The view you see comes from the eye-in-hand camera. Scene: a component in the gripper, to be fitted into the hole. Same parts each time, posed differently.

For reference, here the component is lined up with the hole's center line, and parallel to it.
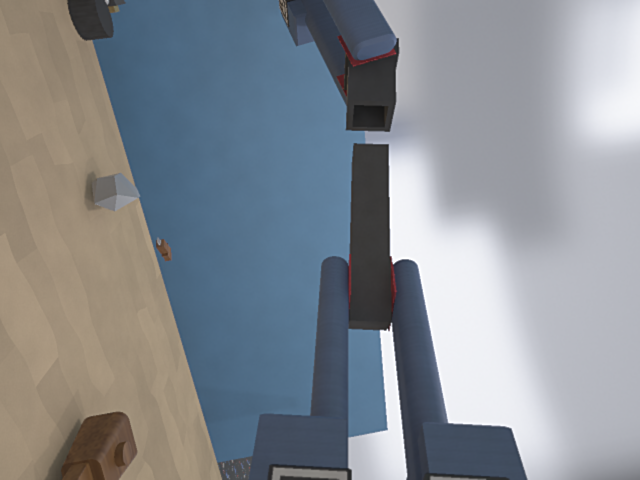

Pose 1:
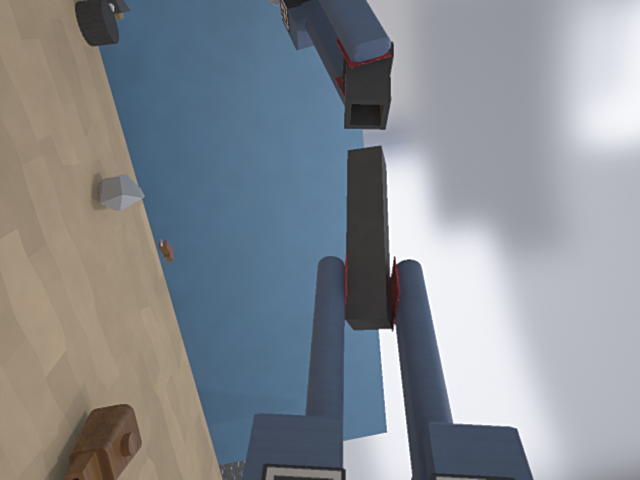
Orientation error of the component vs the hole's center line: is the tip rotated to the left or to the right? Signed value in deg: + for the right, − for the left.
-1
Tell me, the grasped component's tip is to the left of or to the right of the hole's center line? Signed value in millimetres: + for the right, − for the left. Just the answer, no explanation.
0.5
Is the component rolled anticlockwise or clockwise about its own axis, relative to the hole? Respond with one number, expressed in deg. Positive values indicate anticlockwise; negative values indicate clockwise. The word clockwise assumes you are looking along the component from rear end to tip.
15
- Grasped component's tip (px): (367, 158)
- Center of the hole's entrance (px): (366, 115)

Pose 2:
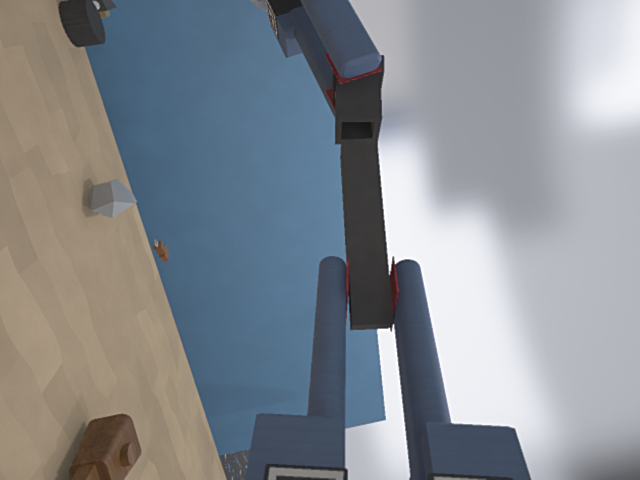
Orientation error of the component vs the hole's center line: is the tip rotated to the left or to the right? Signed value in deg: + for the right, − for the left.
-3
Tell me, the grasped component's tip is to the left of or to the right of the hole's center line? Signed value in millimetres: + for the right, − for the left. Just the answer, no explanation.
0.2
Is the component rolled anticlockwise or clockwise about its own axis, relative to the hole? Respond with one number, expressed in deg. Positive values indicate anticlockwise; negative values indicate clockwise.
0
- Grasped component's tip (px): (358, 148)
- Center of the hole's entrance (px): (357, 131)

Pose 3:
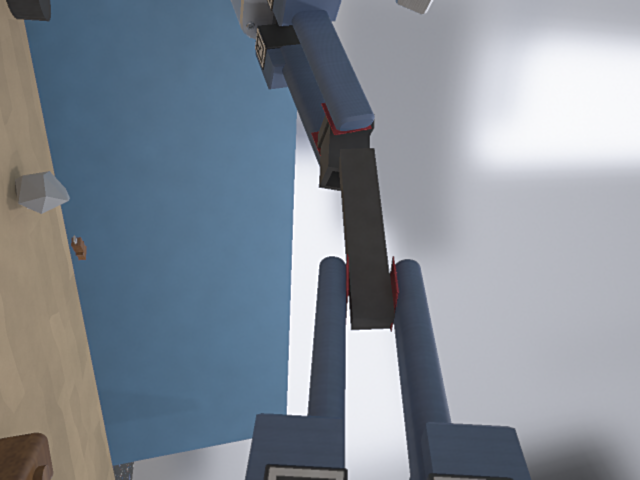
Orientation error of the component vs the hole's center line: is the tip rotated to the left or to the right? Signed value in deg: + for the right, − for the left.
-5
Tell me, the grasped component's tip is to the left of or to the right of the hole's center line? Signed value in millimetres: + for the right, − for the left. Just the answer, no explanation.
5.4
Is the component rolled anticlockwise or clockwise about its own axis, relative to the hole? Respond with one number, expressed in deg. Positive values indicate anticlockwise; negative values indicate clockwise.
14
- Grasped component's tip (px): (356, 159)
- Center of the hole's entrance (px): (343, 180)

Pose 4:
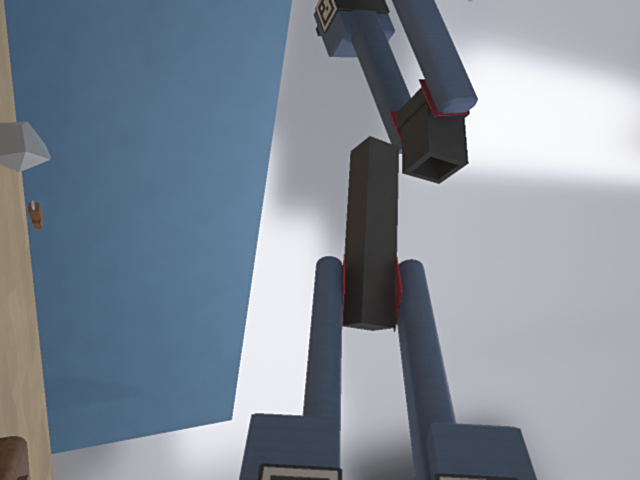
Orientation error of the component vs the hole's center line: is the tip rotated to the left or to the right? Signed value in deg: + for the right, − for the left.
2
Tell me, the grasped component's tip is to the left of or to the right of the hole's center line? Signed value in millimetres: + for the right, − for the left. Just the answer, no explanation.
-24.0
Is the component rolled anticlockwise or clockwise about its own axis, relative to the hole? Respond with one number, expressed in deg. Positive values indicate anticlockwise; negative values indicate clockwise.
-5
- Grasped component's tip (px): (374, 149)
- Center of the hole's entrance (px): (434, 168)

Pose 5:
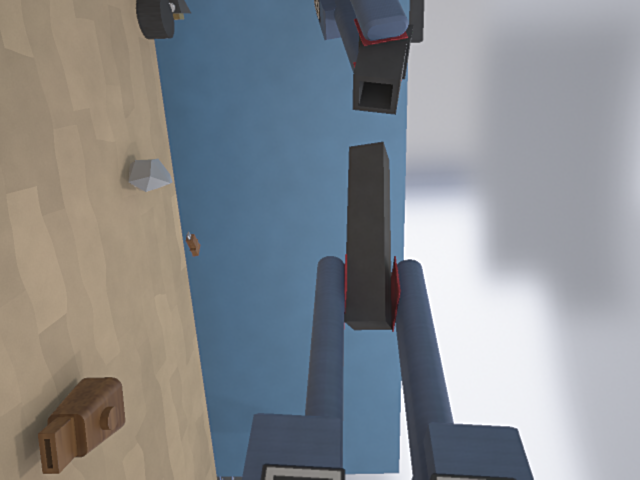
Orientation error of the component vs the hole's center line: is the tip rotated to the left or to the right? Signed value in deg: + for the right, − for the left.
-9
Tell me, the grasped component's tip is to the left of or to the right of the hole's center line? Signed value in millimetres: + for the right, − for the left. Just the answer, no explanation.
2.4
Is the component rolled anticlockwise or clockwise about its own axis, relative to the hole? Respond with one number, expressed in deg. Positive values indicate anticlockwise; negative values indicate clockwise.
14
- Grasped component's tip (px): (369, 153)
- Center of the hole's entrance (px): (375, 95)

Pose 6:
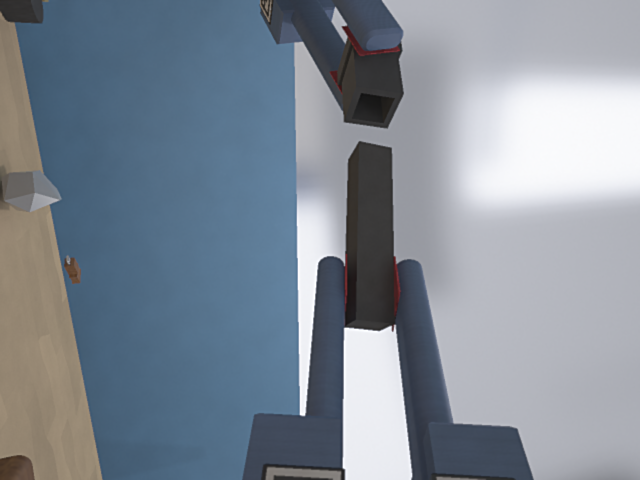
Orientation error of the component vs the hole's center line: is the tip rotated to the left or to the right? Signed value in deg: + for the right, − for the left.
4
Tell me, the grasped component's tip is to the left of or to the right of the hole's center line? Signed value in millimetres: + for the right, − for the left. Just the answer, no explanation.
-3.0
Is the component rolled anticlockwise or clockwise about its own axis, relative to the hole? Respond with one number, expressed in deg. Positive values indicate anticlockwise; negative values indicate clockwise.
-4
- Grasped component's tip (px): (369, 153)
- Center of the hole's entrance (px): (372, 108)

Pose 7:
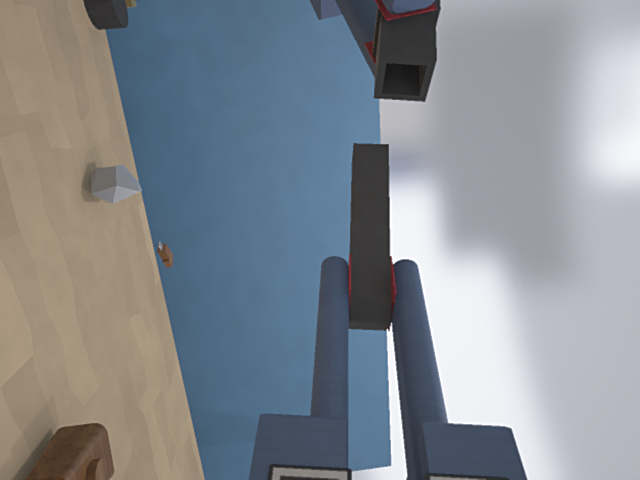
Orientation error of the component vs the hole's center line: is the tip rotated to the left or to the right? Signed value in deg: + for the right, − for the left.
-3
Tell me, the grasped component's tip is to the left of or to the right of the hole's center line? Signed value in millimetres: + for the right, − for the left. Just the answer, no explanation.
-11.6
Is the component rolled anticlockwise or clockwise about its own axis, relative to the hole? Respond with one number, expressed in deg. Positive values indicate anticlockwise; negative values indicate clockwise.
0
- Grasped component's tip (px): (369, 153)
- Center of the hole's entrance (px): (403, 80)
